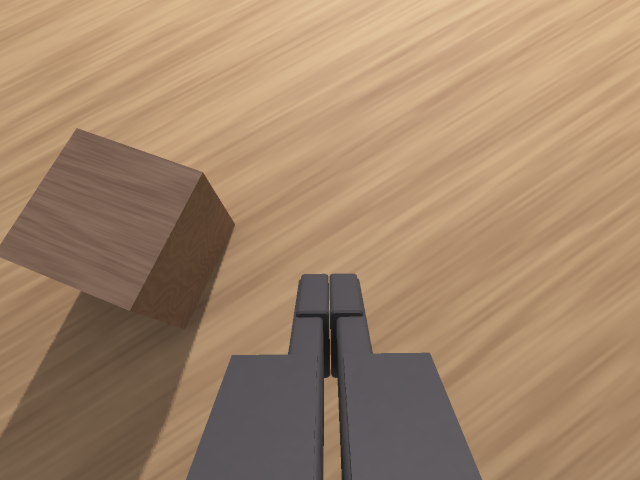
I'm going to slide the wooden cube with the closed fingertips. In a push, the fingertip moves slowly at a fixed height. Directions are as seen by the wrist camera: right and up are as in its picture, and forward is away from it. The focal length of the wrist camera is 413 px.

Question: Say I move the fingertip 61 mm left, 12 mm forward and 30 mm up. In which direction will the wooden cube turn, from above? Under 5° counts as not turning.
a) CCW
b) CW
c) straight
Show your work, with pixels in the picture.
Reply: The push goes from (329, 302) to (139, 204).
In the picture, it goes mostly left.
The center of mass is at (135, 236). Projected to the push's height, it's at (112, 220).
The push's line passes above the center of mass.
Pushing left, above the center of mass, turns it counterclockwise.
Answer: a

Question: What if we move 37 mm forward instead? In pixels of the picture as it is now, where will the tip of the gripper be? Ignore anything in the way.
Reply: (327, 288)

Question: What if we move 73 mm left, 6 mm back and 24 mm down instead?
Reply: (71, 390)
